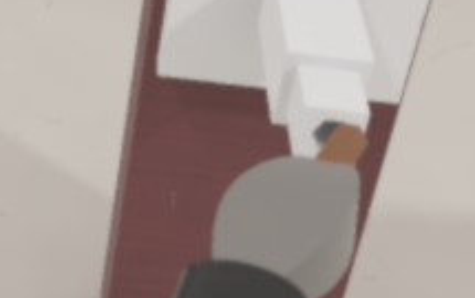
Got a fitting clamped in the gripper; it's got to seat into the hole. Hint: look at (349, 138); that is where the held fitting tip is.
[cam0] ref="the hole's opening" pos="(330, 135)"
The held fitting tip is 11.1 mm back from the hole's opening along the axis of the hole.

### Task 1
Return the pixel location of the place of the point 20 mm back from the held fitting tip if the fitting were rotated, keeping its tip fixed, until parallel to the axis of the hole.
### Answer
(367, 219)
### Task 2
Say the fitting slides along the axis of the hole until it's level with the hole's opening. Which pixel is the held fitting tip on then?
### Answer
(341, 99)
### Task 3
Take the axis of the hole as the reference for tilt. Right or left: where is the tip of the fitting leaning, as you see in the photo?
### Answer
right
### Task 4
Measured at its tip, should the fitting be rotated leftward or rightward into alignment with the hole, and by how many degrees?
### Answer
Leftward, 22°
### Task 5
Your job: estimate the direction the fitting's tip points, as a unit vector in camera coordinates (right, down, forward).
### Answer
[0.41, -0.52, 0.75]
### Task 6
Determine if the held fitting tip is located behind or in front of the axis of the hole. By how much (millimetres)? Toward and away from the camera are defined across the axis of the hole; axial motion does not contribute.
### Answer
5.9 mm in front
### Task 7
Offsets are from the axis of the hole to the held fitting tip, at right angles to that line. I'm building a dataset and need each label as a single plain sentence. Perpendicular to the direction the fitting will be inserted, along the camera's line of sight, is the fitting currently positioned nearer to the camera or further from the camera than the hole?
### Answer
It is positioned nearer to the camera.
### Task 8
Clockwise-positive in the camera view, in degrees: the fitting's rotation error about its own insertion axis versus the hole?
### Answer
-9°
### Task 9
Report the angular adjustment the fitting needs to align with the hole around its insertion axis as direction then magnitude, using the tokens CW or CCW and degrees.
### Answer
CW 9
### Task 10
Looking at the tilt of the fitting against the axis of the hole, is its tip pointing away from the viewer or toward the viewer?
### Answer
Away
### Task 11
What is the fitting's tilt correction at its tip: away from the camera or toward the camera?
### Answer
The tip needs 11° toward the camera.
